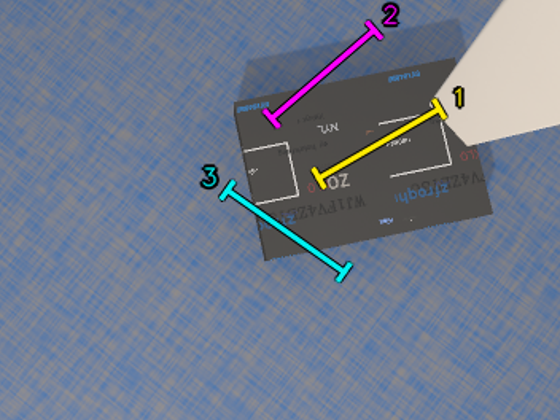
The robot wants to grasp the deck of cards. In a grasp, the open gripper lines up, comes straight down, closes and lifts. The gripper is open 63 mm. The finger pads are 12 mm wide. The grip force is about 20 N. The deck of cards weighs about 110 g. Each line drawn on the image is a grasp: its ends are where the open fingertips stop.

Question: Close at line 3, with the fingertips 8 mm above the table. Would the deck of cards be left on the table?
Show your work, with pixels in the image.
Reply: Open fingertips: [227, 190] and [344, 272]
Way in: clear.
The fingers overlap it by 11 mm from their tips.
They meet a corner or a slope.
That's too steep for friction to hold.
Answer: Yes
